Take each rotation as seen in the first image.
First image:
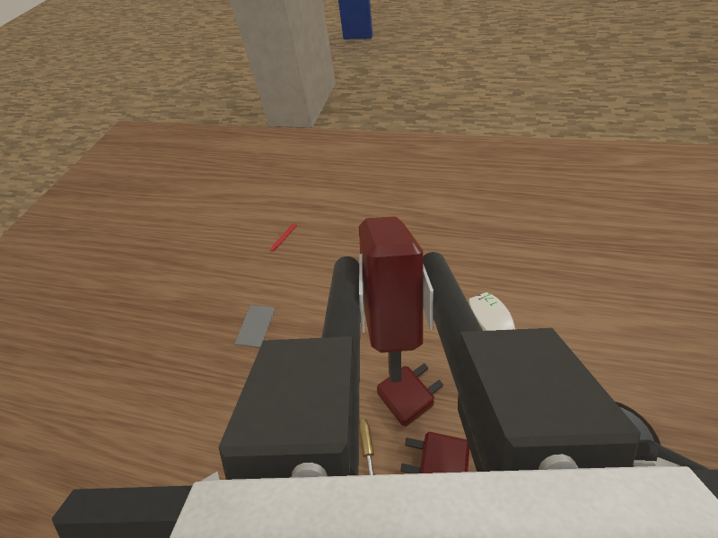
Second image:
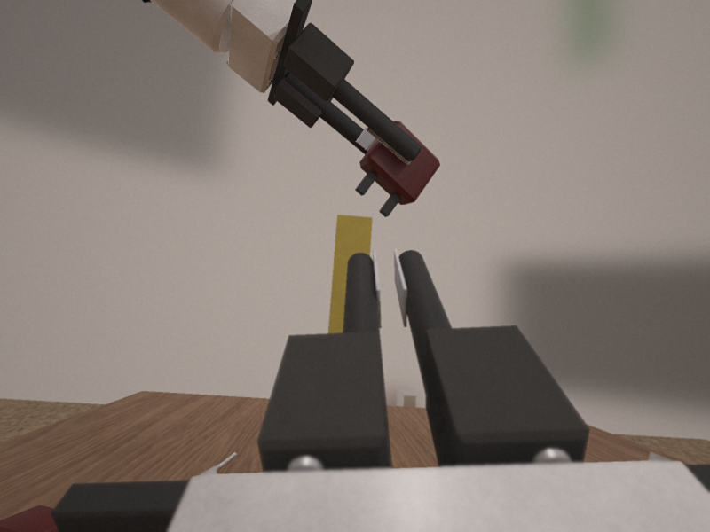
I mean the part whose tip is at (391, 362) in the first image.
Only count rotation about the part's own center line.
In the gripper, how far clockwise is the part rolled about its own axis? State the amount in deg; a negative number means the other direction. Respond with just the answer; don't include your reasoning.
-4.4
